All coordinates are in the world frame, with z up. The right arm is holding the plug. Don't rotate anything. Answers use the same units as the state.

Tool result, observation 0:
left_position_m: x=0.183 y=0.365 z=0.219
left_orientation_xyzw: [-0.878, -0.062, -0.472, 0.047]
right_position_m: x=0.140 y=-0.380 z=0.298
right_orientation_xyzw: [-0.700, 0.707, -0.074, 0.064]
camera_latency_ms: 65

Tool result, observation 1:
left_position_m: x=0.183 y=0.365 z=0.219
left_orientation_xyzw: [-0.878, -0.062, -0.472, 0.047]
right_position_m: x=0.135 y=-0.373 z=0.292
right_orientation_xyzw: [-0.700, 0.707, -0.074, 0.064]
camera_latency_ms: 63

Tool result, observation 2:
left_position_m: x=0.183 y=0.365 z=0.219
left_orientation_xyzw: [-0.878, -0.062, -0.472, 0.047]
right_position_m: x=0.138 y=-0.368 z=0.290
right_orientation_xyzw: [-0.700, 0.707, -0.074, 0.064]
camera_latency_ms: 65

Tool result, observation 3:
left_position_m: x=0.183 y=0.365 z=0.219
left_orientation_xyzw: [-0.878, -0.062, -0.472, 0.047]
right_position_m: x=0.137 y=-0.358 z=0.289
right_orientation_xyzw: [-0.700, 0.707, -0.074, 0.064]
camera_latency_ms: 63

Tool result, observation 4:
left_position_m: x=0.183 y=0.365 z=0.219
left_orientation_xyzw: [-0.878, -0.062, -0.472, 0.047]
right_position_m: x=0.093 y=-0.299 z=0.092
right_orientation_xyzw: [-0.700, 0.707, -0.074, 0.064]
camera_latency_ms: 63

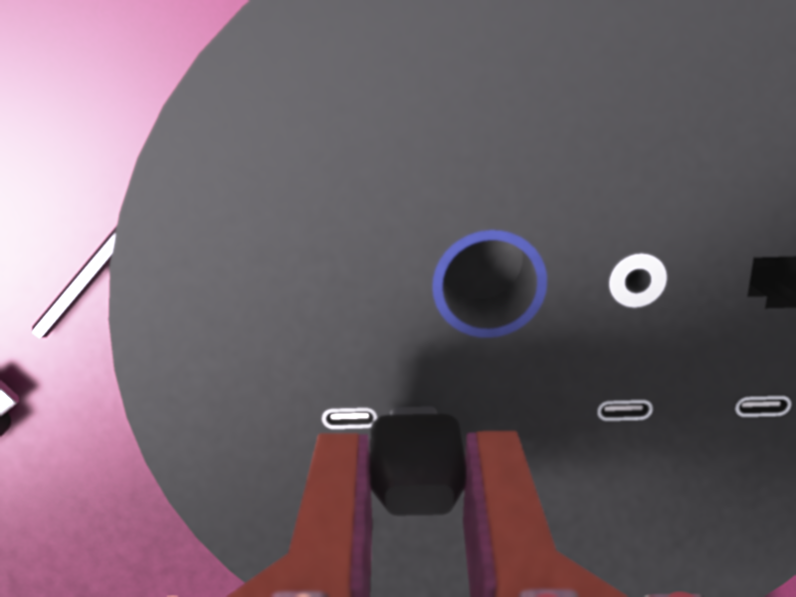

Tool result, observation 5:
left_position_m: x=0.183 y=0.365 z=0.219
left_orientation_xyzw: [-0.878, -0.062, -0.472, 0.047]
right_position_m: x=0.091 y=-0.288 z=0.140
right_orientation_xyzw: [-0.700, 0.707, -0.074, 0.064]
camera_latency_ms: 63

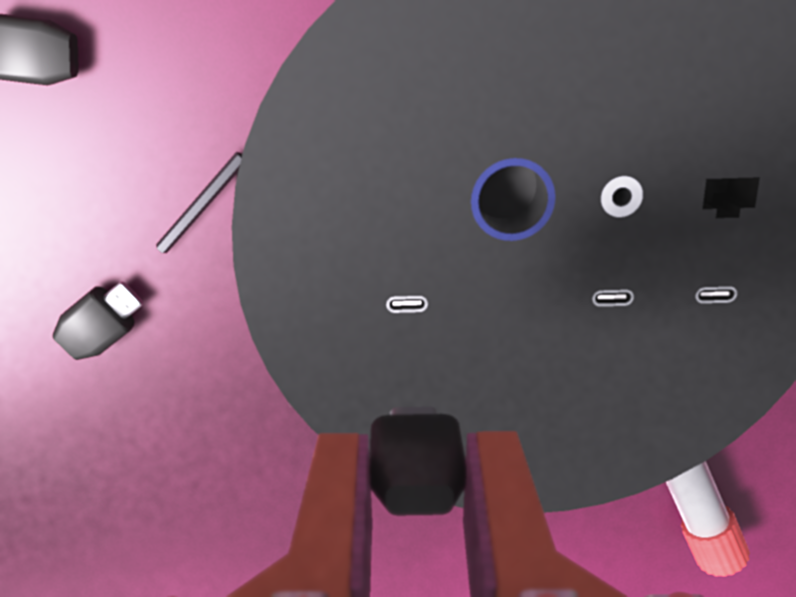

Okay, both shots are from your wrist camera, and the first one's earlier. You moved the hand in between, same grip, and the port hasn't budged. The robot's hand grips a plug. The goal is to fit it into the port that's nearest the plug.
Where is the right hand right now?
x=0.091 y=-0.288 z=0.140

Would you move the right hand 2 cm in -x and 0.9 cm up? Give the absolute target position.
x=0.071 y=-0.288 z=0.149

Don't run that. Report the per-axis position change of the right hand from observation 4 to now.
x=-0.002 y=0.011 z=0.048
